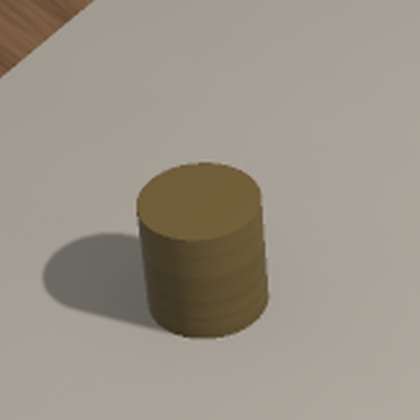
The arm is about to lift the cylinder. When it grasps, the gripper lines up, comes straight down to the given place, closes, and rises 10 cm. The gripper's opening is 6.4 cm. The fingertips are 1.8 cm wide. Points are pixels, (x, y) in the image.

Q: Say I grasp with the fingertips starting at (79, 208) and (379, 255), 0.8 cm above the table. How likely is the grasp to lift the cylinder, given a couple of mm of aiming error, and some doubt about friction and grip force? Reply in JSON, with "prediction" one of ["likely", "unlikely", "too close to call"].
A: {"prediction": "too close to call"}
